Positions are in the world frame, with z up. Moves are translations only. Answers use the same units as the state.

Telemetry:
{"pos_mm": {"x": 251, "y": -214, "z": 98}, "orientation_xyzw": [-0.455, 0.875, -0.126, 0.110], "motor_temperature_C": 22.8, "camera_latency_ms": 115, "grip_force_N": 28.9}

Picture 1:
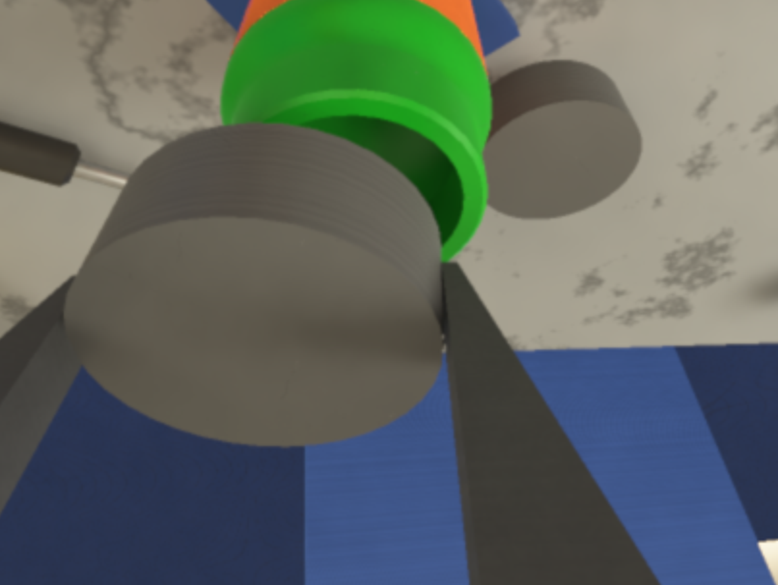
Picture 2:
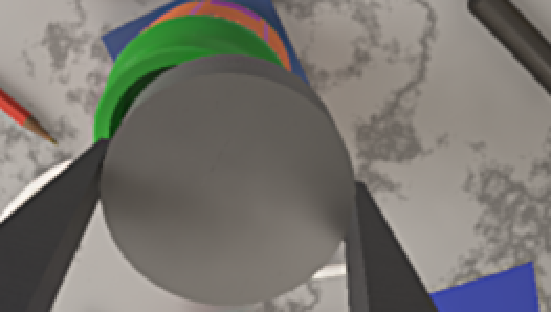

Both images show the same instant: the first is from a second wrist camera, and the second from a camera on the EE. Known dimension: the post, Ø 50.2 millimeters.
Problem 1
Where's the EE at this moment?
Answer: {"x": 251, "y": -214, "z": 98}

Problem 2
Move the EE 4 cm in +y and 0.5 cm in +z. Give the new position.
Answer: {"x": 251, "y": -174, "z": 103}
